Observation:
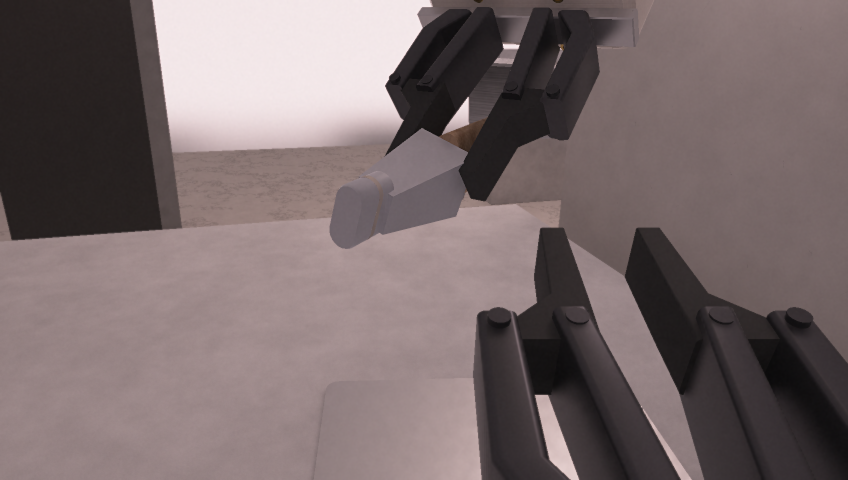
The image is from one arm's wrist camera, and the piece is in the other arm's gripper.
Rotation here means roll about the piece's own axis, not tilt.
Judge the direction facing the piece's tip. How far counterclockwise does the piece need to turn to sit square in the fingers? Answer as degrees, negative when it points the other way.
19
